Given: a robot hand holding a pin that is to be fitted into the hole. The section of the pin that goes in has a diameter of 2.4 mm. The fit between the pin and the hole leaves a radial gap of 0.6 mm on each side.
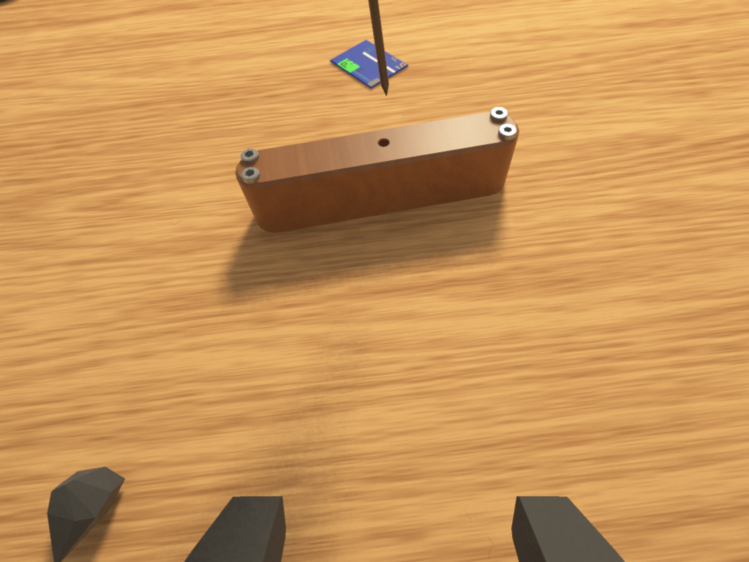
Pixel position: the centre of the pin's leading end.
[386, 95]

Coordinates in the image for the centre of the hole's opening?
[383, 142]

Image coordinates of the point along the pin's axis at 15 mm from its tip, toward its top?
[379, 43]

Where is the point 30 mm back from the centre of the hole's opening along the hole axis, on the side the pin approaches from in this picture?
[379, 55]

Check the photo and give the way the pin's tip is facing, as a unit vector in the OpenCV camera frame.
[0.14, 0.55, 0.82]

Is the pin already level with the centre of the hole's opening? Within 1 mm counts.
no

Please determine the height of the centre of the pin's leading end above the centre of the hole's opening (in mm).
19.8

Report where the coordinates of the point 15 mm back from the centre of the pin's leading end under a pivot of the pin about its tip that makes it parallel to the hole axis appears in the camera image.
[384, 44]

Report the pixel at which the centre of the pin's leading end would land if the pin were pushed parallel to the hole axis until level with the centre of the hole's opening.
[388, 149]

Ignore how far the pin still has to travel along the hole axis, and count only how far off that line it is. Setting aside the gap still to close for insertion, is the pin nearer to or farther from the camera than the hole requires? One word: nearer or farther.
nearer

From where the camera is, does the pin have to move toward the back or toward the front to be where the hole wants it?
back

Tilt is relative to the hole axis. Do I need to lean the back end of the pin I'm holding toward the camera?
Yes.

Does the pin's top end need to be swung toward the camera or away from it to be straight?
The top end needs to be swung toward the camera.
